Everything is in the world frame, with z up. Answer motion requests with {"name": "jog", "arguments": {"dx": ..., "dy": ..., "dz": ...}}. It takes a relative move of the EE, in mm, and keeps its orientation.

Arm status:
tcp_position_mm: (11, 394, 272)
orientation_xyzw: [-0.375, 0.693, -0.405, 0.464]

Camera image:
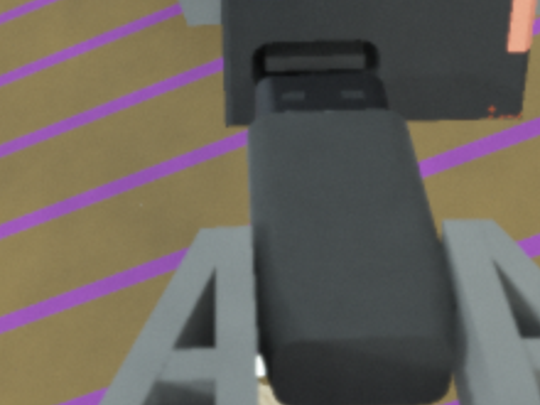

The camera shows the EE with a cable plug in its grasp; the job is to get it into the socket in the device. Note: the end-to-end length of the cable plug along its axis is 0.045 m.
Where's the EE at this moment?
(11, 394, 272)

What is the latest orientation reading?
[-0.375, 0.693, -0.405, 0.464]

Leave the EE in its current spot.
{"name": "jog", "arguments": {"dx": 0, "dy": 0, "dz": 0}}
